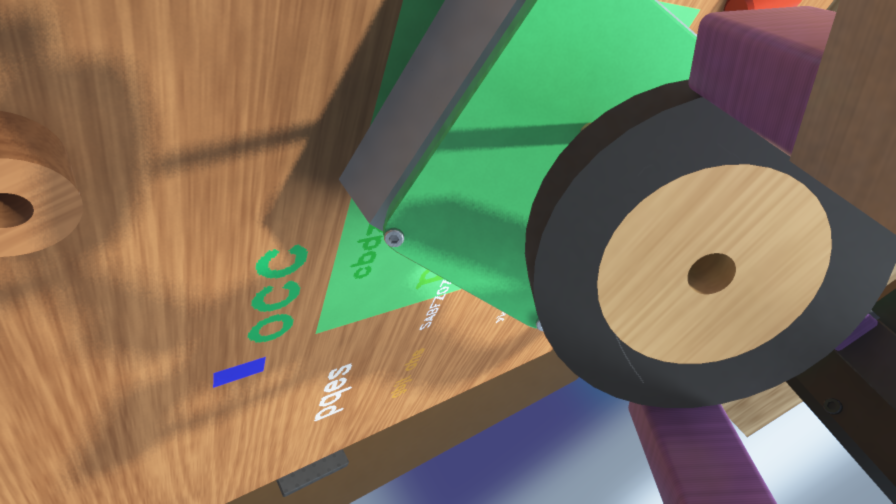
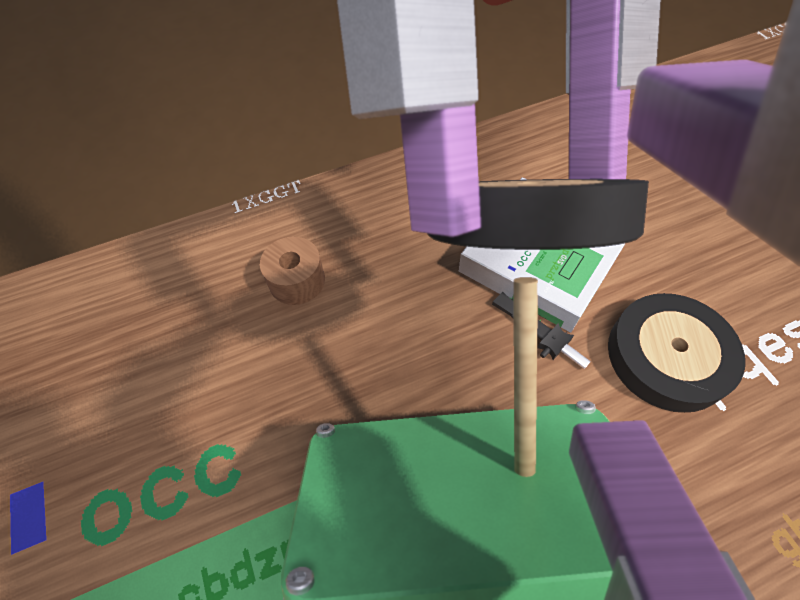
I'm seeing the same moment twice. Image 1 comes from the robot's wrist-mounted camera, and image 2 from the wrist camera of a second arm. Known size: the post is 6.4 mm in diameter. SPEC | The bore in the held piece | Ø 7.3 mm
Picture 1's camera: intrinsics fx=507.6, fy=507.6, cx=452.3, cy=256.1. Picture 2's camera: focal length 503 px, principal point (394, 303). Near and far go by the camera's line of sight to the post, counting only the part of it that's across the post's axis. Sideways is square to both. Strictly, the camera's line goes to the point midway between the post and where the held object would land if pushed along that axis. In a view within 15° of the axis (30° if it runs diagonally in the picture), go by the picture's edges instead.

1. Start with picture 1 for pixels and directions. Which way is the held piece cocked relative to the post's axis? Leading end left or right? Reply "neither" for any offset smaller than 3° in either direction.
neither
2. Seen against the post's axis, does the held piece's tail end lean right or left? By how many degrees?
2° right
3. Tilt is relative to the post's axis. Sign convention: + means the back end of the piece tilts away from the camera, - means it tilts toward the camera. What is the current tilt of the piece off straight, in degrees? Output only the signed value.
-3
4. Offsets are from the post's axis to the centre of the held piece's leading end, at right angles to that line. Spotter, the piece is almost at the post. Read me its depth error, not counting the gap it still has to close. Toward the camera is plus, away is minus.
+3 mm
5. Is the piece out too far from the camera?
No
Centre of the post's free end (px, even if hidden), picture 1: (659, 223)
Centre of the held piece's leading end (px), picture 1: (678, 238)
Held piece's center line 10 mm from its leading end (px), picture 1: (702, 264)
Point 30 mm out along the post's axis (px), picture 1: (729, 315)
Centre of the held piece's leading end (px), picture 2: (529, 233)
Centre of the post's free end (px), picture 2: (525, 279)
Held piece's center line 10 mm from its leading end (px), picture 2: (531, 195)
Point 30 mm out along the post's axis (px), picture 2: (525, 164)
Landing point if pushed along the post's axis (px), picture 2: (529, 276)
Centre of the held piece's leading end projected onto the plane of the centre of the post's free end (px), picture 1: (656, 209)
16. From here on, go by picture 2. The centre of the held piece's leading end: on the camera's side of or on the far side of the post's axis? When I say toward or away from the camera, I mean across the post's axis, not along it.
Far side
